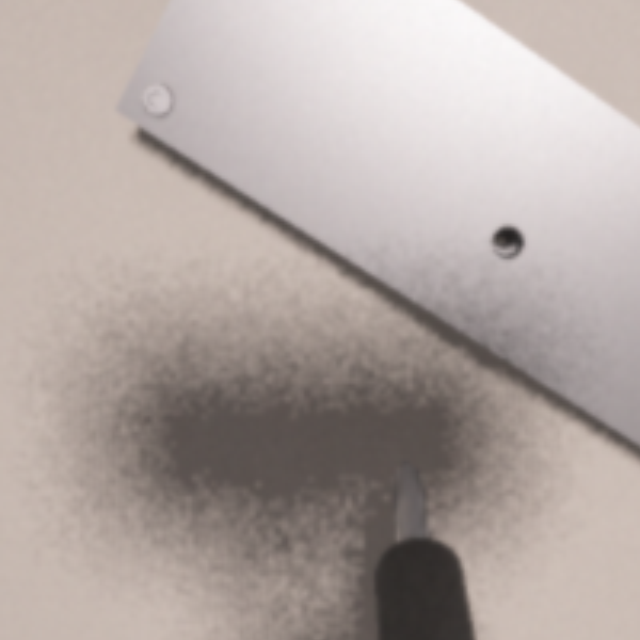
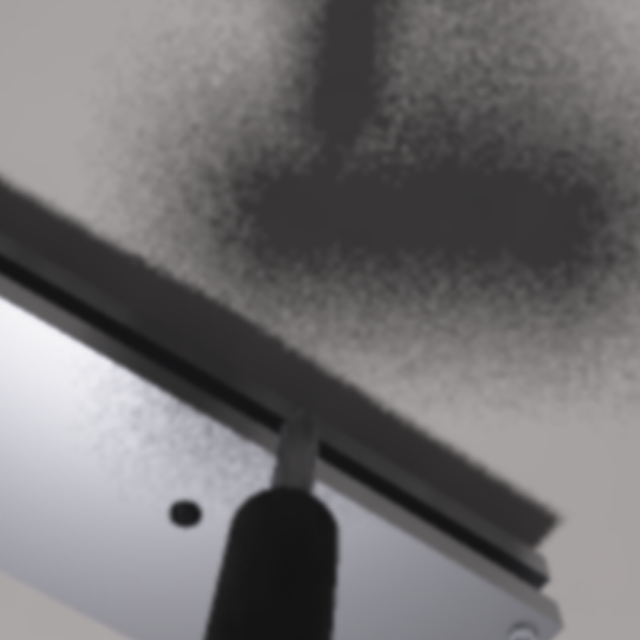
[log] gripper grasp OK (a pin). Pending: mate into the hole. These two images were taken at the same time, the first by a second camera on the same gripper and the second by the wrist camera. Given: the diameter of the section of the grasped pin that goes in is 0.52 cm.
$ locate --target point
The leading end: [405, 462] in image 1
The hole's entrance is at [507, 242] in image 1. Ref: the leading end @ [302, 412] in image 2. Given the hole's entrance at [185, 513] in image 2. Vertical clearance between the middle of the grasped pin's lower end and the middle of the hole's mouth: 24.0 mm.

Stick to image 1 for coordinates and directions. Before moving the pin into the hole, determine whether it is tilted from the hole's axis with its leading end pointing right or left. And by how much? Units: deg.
left, 4 deg
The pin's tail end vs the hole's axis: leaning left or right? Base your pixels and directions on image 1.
right
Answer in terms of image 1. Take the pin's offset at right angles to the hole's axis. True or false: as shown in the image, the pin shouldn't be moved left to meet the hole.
True
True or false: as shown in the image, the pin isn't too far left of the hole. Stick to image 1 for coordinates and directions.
False
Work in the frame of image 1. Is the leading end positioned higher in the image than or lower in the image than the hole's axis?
lower
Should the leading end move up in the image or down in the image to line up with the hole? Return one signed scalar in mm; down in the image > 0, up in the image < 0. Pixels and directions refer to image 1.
-32.9
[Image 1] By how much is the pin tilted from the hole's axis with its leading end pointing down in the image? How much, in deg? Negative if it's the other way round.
-8
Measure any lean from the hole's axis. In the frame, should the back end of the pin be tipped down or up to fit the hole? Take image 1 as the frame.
up
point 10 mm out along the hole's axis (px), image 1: [510, 249]
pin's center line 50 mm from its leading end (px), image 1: [423, 613]
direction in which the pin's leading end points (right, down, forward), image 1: [-0.08, -0.49, 0.87]
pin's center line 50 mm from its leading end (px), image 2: [278, 578]
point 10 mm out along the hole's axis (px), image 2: [182, 548]
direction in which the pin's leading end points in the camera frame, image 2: [0.11, -0.46, 0.88]
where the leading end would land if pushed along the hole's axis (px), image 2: [299, 336]
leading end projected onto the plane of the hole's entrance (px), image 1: [409, 427]
